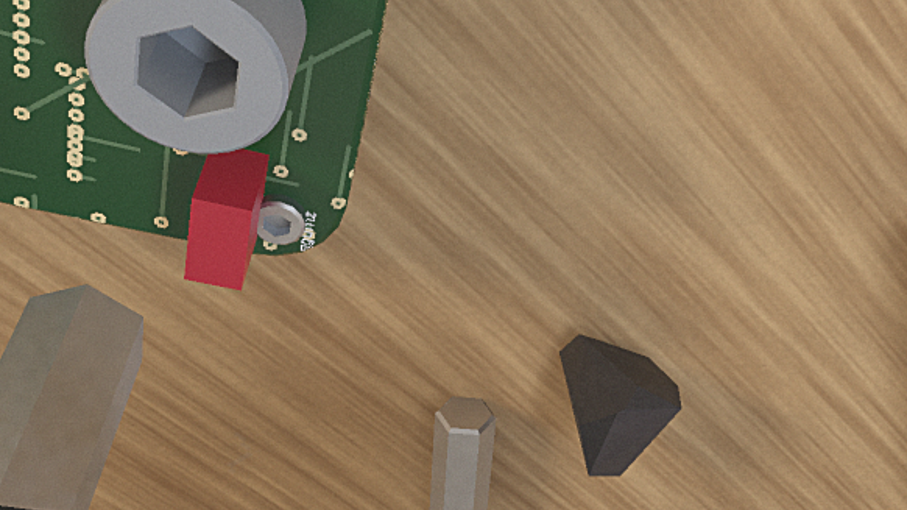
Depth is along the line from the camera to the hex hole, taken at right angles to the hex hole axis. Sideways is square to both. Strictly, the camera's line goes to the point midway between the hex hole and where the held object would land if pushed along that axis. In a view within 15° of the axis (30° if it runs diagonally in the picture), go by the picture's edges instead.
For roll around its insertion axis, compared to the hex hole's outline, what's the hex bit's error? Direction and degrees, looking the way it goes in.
Counterclockwise 2°
